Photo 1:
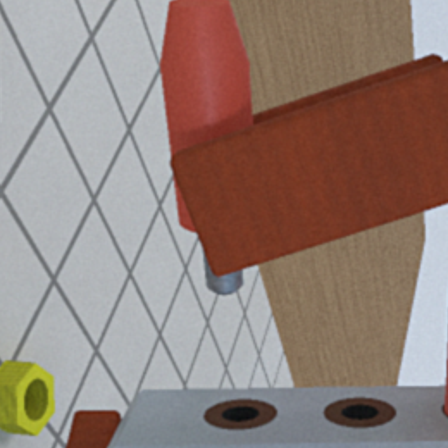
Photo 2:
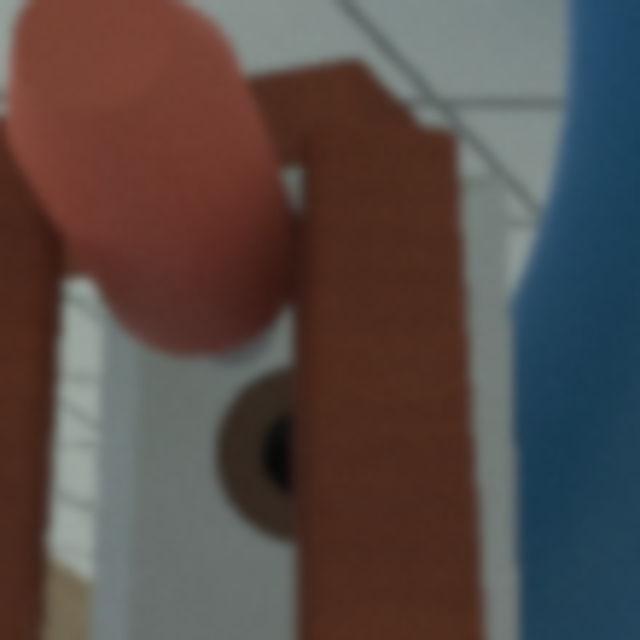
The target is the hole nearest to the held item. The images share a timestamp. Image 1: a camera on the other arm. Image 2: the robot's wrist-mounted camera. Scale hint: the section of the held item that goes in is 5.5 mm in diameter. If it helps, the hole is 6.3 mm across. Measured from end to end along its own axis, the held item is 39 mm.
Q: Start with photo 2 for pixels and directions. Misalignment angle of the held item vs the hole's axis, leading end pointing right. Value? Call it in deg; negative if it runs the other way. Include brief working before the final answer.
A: Leading end at x=234, y=325
30 mm back along its center line: x=131, y=115
If it were straight, that would be at x=251, y=114
The difference has a component of 119.4 px left
At about 21.42 px/mm, that's 119.4 / 21.42 = 5.6 mm
Its tail end leans asin(5.6 / 30) = 11° that way, so its leading end points right
=> 11
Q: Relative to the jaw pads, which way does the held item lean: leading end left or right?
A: Right
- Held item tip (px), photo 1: x=225, y=289
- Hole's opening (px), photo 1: x=240, y=414
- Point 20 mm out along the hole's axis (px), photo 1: x=233, y=297
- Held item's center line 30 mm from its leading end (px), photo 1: x=206, y=77
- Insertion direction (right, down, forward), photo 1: [0.00, 0.91, 0.41]
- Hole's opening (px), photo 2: x=309, y=453
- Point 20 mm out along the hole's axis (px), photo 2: x=327, y=352
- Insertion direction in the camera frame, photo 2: [-0.05, 0.41, 0.91]
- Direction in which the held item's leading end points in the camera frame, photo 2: [0.14, 0.41, 0.90]
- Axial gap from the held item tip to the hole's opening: 22.8 mm
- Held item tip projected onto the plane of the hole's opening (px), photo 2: x=224, y=444
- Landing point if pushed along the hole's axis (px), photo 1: x=234, y=428
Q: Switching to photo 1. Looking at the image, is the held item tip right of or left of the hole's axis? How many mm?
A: Left, 1.1 mm
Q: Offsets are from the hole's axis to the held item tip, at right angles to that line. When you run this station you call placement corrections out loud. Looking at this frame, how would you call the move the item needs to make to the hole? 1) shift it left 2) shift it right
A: 2
